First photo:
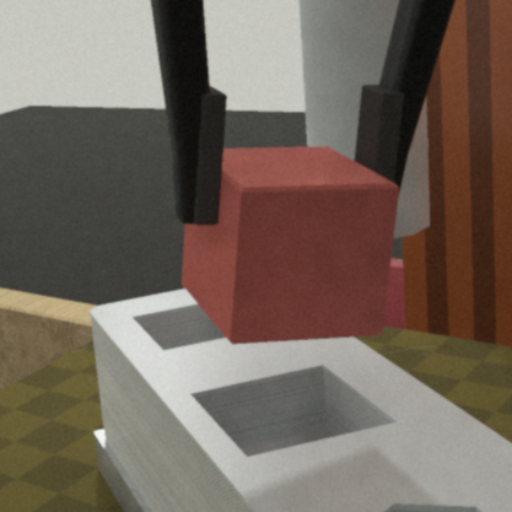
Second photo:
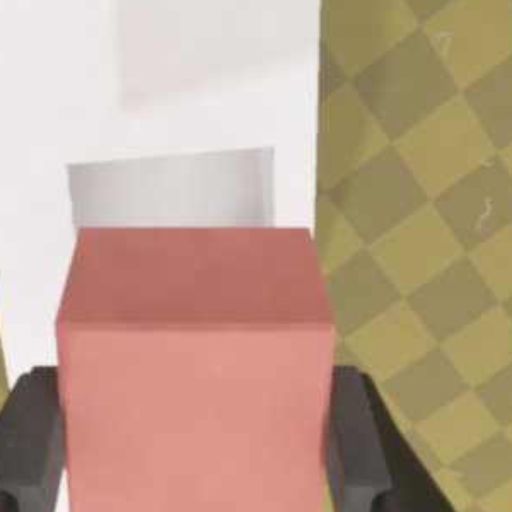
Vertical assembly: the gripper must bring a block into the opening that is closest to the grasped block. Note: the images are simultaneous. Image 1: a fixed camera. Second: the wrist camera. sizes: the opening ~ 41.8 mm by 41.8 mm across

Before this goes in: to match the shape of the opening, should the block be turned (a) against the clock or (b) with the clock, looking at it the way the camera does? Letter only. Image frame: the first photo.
a

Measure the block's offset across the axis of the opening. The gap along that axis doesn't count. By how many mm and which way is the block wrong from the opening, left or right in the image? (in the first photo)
1 mm left

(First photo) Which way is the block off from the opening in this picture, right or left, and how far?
Left, 1 mm

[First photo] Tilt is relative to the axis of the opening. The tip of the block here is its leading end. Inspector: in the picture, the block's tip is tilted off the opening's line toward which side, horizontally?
Left

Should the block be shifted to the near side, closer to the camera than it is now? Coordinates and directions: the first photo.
Yes
